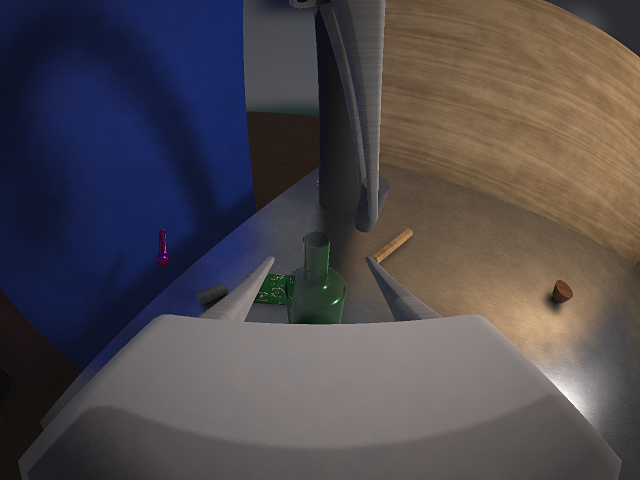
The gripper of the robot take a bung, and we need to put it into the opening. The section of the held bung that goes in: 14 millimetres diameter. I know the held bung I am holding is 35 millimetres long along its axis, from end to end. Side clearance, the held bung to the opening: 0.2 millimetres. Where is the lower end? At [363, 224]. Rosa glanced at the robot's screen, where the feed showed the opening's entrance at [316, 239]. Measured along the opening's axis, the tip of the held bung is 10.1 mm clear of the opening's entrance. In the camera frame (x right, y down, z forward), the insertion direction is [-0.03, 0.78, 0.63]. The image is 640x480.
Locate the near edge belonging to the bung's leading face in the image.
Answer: [363, 232]
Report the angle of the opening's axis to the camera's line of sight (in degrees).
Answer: 51
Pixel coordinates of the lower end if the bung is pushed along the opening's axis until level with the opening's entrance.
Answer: [361, 237]
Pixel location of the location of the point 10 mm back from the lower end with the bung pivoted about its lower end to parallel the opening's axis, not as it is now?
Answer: [365, 211]
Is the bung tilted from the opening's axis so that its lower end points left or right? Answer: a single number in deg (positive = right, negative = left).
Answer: -4
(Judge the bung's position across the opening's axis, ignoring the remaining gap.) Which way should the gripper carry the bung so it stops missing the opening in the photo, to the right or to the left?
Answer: It should carry it to the left.
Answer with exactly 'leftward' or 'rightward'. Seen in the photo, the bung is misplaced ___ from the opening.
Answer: rightward
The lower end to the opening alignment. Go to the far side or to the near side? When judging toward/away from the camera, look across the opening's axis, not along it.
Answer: near side
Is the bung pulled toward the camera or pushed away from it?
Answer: pushed
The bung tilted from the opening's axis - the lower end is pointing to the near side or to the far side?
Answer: far side
